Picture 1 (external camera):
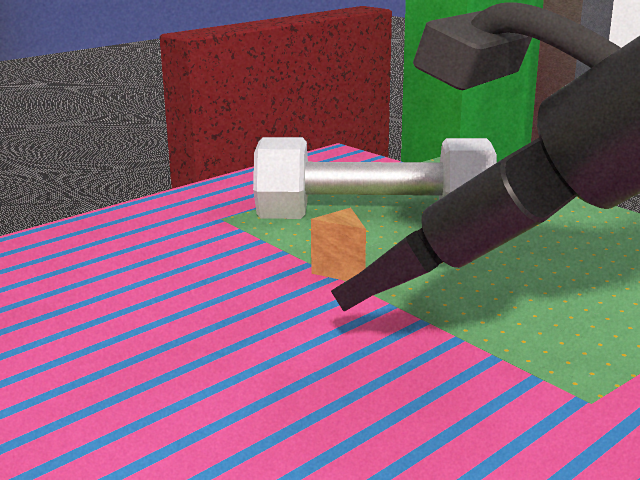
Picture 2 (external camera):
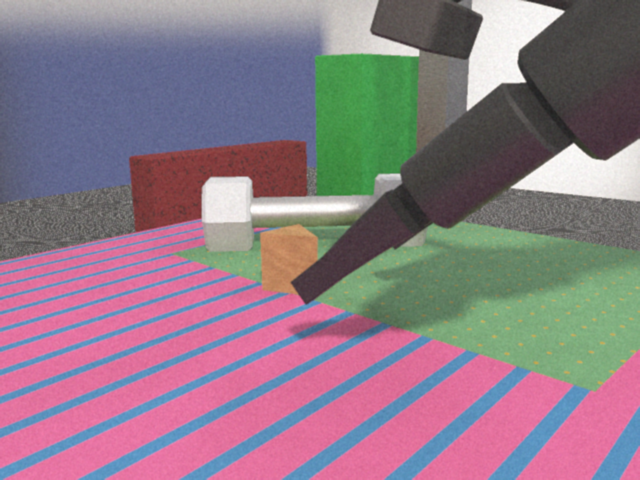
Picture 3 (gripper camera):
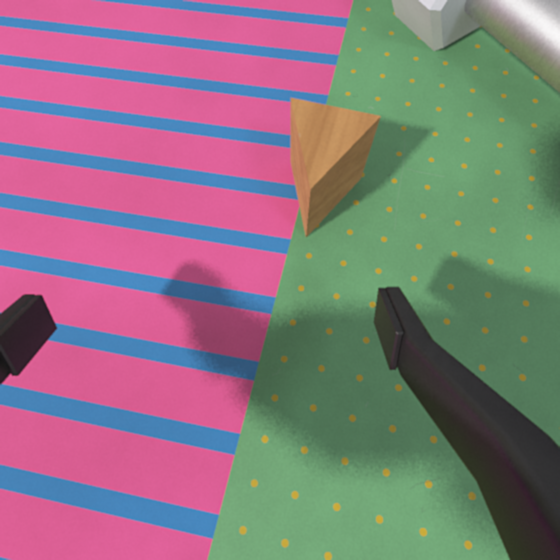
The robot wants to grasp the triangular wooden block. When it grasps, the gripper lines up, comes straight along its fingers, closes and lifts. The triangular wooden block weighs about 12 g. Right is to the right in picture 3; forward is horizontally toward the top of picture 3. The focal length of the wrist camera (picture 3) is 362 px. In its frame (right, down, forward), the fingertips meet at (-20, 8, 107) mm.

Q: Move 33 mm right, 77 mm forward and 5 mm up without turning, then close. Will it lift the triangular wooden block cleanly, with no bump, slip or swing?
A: No

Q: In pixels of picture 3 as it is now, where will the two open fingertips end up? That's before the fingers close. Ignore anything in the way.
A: (179, 90) and (459, 81)
